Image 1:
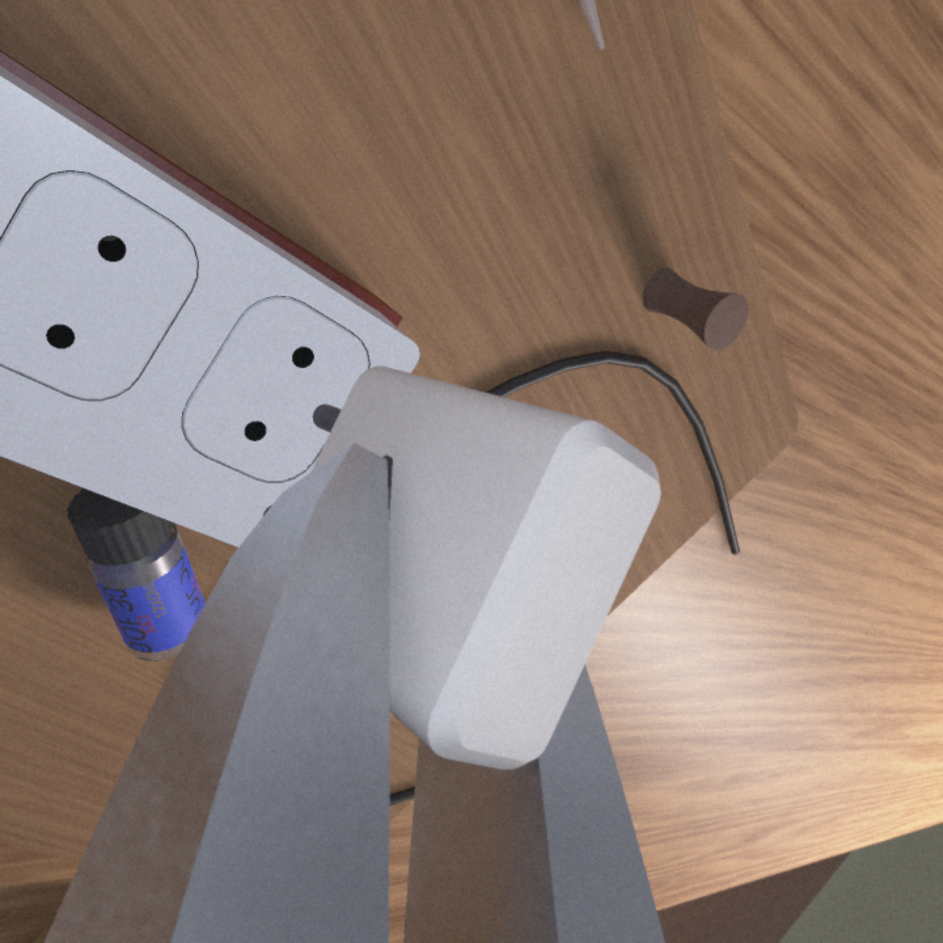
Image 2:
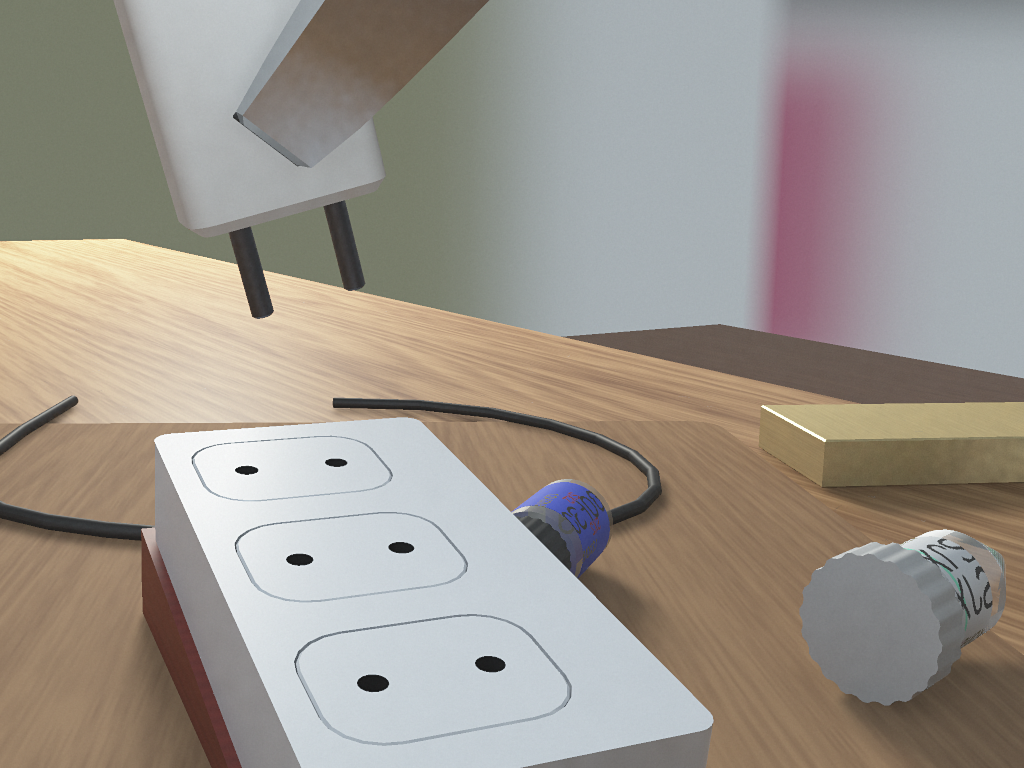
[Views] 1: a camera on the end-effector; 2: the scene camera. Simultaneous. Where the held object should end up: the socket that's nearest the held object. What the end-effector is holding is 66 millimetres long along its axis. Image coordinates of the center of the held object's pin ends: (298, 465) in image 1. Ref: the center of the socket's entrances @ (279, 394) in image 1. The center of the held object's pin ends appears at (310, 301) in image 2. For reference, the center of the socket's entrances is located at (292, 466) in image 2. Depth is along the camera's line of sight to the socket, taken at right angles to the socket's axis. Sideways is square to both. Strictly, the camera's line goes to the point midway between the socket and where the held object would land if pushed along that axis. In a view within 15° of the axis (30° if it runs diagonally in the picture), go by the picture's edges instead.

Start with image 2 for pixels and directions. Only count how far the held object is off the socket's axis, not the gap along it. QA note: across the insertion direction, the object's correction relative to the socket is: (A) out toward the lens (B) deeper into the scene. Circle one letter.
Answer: B

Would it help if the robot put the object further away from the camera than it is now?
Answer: Yes

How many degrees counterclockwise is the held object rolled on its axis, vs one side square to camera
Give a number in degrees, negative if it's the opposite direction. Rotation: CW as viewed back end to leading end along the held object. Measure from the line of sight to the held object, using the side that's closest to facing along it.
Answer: 12

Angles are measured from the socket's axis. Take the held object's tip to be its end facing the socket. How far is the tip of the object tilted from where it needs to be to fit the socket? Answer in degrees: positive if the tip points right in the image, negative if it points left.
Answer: +16°

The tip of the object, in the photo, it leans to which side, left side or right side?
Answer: right

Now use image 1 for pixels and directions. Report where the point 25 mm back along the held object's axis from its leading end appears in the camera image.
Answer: (371, 504)

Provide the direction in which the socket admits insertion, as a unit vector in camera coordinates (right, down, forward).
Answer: [-0.40, -0.43, 0.81]

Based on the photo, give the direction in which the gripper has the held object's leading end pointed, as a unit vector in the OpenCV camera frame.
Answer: [-0.59, -0.23, 0.77]

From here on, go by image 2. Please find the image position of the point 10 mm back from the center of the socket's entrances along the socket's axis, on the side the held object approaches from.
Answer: (293, 421)

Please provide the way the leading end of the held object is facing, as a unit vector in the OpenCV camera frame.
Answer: [0.19, 0.92, 0.35]

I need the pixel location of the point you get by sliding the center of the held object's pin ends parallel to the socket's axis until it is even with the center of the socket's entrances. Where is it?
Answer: (303, 474)

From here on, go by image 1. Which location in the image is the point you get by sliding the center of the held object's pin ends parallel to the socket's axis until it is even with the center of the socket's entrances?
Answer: (256, 389)

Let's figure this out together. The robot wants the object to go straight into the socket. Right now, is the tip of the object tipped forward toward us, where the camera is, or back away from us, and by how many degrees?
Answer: Back away from us, 4 degrees.

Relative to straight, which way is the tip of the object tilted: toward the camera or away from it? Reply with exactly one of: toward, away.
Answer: away

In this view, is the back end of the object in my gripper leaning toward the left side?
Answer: No

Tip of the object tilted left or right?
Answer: Left
